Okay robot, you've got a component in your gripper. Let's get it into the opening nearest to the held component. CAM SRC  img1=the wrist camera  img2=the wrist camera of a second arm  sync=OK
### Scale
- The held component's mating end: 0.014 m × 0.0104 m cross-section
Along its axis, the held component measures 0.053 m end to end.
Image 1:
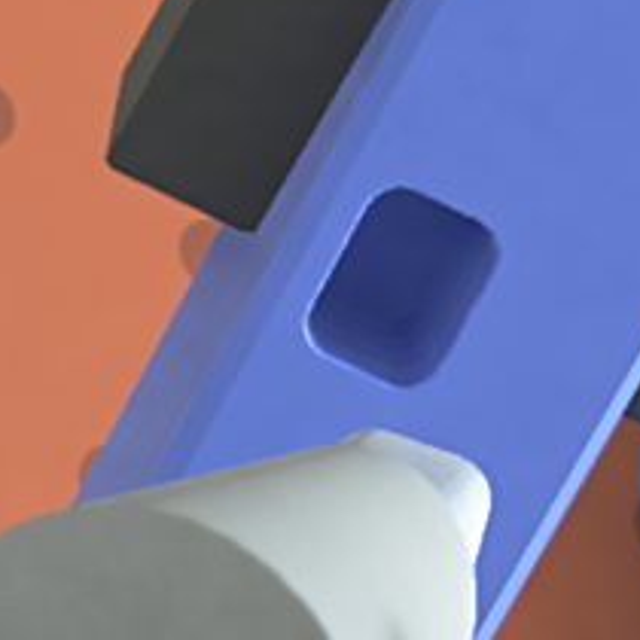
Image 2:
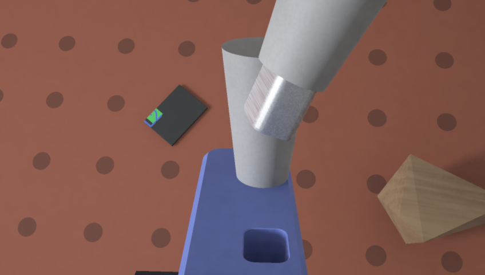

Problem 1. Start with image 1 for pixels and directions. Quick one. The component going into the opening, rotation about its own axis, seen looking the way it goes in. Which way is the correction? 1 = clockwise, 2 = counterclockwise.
1
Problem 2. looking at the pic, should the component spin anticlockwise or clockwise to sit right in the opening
clockwise
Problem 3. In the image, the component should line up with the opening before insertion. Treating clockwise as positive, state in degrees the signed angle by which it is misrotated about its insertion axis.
-14°
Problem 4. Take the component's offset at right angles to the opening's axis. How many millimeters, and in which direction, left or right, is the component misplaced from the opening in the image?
4.2 mm, left
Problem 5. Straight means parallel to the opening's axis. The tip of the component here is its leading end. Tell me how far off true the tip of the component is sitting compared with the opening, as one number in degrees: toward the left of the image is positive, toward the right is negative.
-16°
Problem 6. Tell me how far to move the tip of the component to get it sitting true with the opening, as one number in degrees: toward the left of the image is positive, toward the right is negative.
16°
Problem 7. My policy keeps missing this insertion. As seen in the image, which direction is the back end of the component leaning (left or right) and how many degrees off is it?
Left, 16 degrees
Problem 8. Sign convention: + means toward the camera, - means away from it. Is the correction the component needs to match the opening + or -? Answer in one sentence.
The correction is +.
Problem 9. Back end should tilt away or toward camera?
away
